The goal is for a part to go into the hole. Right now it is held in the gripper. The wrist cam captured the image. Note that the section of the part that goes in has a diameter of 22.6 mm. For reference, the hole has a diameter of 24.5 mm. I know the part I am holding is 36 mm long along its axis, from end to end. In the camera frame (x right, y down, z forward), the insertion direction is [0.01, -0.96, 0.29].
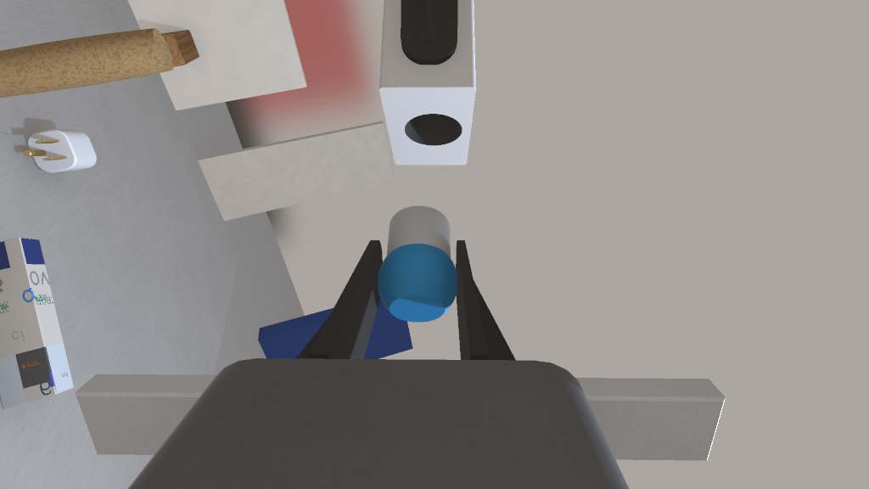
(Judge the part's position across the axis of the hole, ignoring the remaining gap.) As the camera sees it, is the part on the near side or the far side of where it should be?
the near side
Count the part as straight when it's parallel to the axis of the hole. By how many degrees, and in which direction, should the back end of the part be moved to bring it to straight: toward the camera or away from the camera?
20°, away from the camera
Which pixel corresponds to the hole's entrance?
(433, 130)
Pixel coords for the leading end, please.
(419, 225)
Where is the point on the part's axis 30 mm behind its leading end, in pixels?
(417, 294)
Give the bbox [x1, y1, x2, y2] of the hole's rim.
[404, 113, 462, 145]
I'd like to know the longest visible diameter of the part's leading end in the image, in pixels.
57 px
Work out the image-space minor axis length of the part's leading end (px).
36 px
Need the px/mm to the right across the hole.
2.3
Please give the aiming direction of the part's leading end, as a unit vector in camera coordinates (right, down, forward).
[0.00, -0.80, 0.60]
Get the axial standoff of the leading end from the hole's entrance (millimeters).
45.9 mm
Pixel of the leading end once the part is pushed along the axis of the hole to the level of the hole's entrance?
(421, 118)
